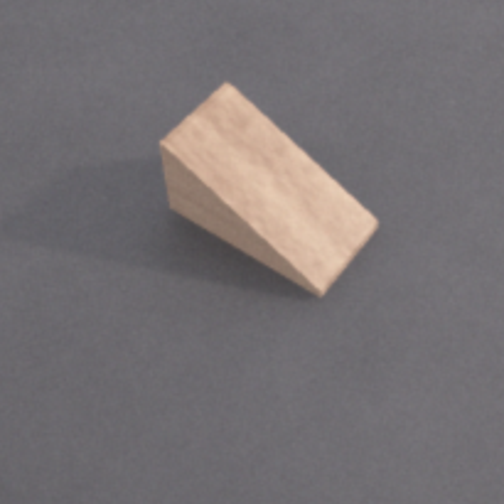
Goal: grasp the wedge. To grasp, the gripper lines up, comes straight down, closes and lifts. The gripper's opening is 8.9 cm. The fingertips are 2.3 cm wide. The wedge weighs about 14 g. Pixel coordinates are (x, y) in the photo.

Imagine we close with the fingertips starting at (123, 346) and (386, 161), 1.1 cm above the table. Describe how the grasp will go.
It's held firmly, and lifts cleanly.
